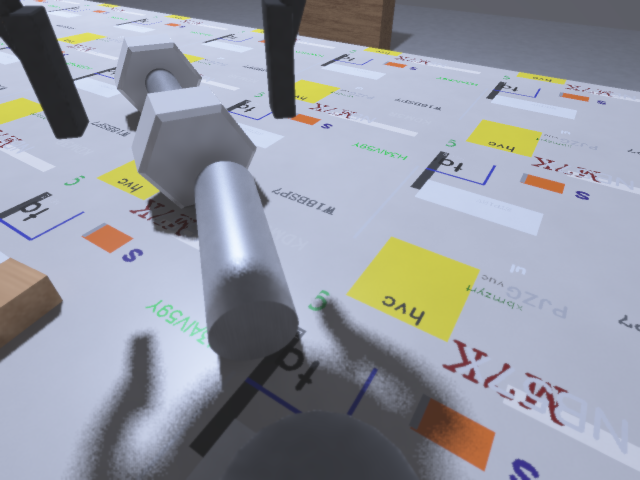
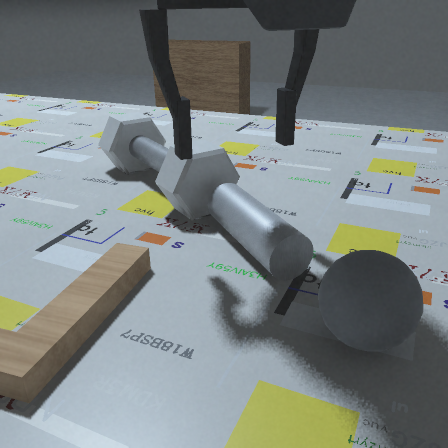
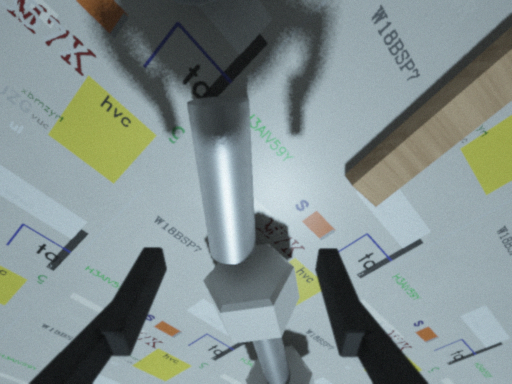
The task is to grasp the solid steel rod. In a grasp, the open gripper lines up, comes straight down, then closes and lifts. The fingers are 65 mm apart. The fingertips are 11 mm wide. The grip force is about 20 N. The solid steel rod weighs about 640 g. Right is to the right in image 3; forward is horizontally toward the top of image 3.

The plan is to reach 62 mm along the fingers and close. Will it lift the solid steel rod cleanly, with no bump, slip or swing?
Yes
